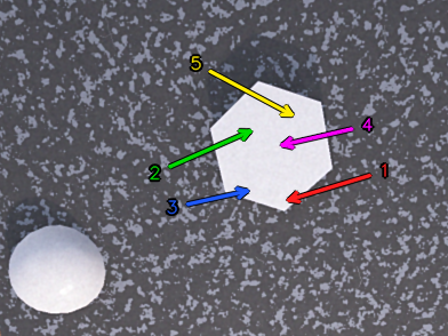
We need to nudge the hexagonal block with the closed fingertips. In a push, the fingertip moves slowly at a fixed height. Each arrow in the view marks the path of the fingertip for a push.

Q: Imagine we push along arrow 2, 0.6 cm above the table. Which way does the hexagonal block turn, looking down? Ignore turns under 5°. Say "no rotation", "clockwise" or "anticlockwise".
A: clockwise
